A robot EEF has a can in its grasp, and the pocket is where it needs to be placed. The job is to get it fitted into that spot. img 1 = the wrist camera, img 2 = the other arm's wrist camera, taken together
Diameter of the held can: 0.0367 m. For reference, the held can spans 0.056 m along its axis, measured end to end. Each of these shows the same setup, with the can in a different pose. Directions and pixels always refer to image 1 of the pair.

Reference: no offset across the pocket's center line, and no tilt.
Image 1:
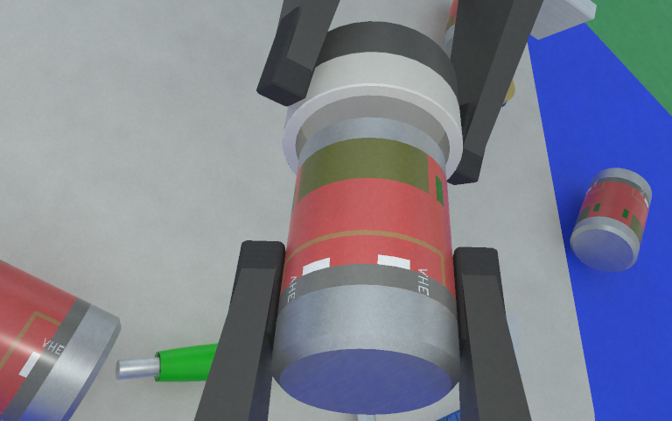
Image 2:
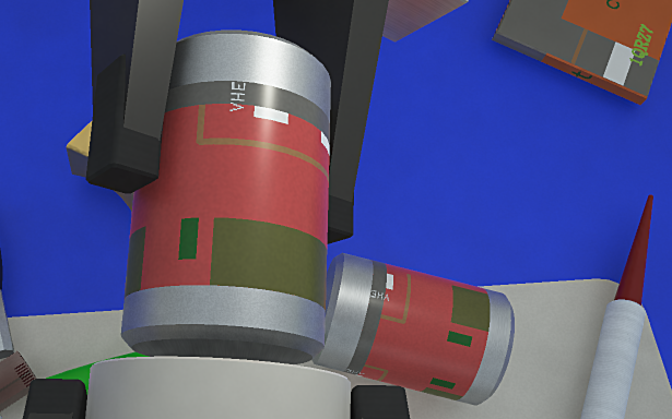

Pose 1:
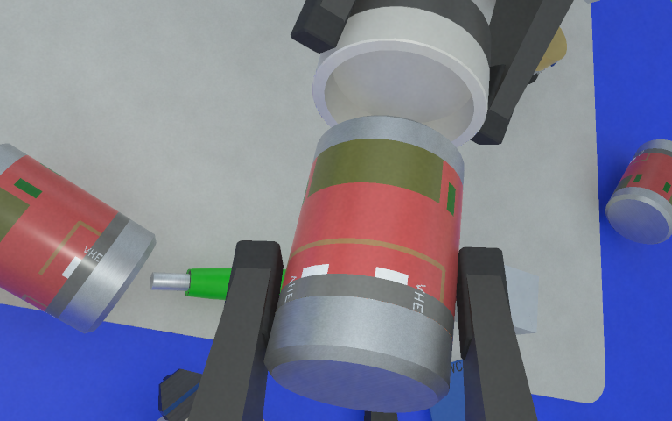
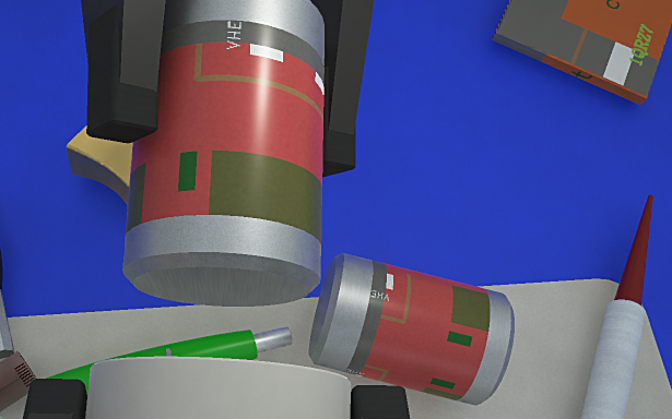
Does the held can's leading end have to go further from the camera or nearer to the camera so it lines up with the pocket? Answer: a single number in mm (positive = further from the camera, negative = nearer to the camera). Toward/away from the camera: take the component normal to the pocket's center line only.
-1
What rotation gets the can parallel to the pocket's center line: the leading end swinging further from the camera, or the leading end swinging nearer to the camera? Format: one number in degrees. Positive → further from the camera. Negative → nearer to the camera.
-0.1
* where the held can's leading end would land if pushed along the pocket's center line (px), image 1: (398, 108)
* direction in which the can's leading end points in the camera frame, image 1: [0.14, -0.80, 0.58]

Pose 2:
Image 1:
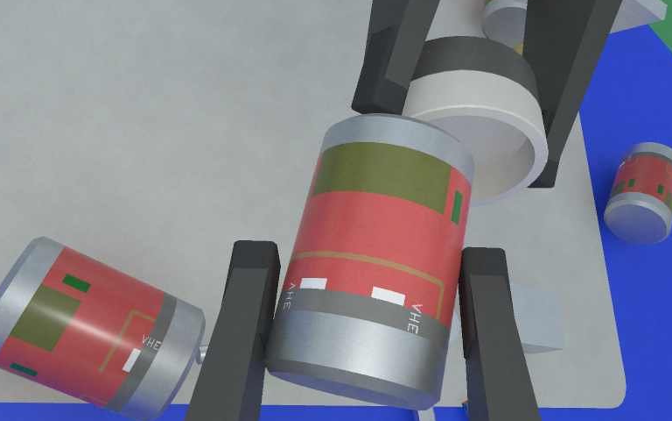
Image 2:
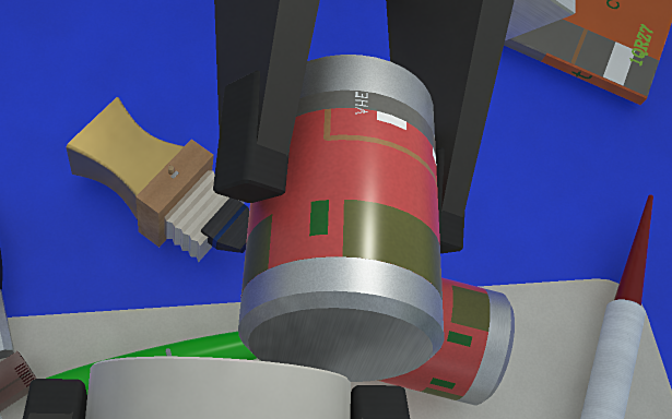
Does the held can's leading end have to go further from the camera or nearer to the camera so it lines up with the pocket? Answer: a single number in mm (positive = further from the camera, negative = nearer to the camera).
15
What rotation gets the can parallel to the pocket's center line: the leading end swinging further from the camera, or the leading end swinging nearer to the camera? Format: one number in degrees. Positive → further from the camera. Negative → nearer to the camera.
9.3
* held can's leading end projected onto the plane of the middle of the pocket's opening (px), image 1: (399, 130)
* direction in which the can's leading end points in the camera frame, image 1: [0.20, -0.88, 0.43]

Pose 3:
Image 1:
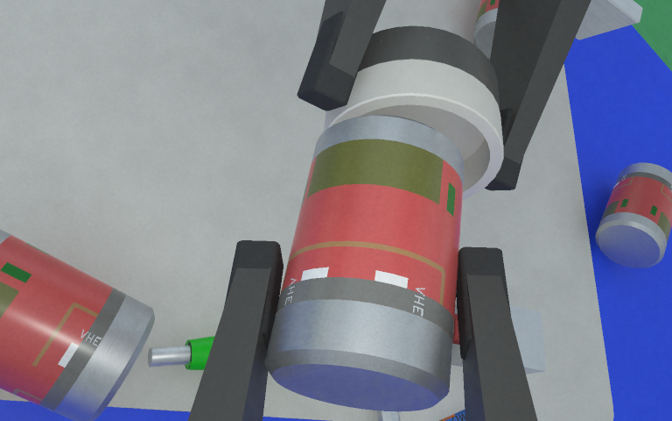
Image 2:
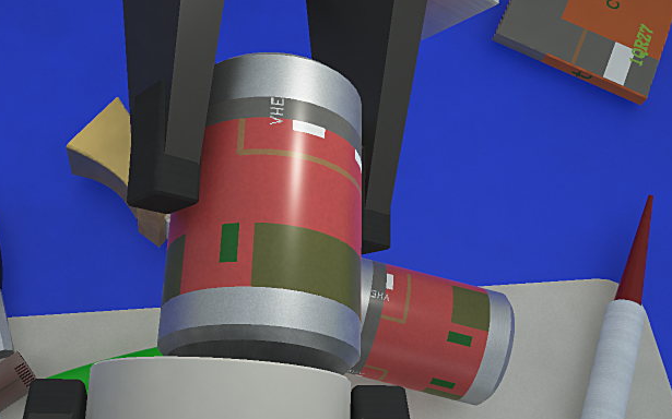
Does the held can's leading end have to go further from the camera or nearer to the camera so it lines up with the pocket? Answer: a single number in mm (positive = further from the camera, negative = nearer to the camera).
4
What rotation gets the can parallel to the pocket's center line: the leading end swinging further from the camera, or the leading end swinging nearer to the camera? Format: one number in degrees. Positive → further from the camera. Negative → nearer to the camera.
4.7
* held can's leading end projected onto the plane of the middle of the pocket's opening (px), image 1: (390, 148)
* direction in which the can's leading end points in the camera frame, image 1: [0.14, -0.82, 0.55]
